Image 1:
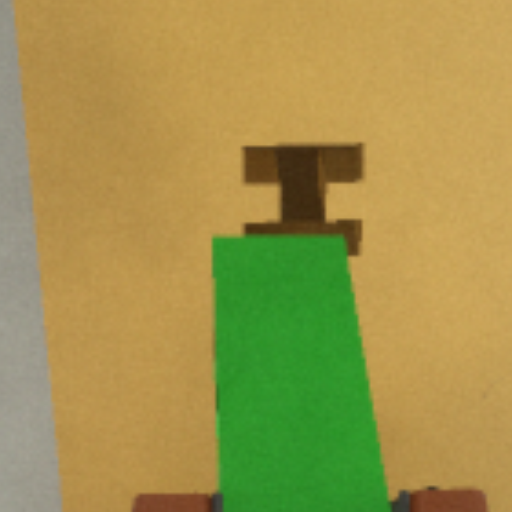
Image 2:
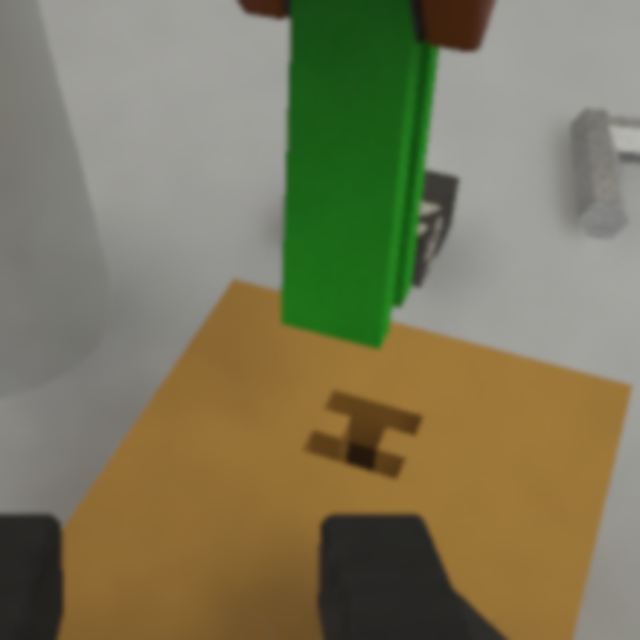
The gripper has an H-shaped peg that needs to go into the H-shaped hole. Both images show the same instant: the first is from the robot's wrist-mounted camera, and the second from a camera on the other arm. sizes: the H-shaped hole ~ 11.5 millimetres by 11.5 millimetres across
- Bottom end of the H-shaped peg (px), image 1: [277, 294]
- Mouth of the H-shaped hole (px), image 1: [302, 202]
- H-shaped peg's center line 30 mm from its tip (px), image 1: [296, 490]
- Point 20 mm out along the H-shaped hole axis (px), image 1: [322, 302]
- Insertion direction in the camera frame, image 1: [-0.08, -0.63, 0.77]
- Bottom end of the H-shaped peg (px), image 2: [346, 307]
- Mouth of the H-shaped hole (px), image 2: [363, 432]
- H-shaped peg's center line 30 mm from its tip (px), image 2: [365, 55]
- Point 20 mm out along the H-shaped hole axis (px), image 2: [381, 300]
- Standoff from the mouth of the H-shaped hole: 18.0 mm
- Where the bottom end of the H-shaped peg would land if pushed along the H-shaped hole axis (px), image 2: [333, 424]
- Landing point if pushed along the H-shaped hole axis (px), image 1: [263, 205]
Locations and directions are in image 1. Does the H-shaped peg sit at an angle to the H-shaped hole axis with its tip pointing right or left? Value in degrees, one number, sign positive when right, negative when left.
1
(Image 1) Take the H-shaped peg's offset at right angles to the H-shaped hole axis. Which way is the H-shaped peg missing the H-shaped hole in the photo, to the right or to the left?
It's missing it to the left.
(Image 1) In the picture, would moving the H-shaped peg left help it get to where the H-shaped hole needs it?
No
